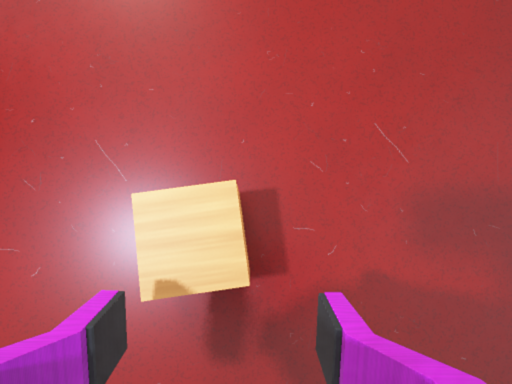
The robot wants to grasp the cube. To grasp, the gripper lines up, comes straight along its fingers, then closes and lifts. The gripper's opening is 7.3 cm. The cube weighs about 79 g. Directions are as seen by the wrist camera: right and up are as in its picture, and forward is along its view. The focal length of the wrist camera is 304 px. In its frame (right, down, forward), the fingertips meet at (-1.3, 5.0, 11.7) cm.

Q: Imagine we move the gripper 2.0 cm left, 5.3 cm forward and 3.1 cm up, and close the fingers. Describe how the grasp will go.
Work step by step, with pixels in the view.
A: Open fingertips: (130, 224) and (262, 226)
Their height above the table: 2.7 cm
Way in: clear.
The fingers overlap it by 2.8 cm from their tips.
Width at the pads: 5.5 cm
Once gripped, the pads press on it head-on.
Weight: about 79 g
Center of mass: (198, 237)
The pads can hold that.
Answer: It's held firmly, and lifts cleanly.

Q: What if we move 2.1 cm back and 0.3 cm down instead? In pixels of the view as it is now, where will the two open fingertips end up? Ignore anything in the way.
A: (98, 356) and (329, 358)

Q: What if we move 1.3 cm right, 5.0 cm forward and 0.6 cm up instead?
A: (190, 269) and (322, 270)
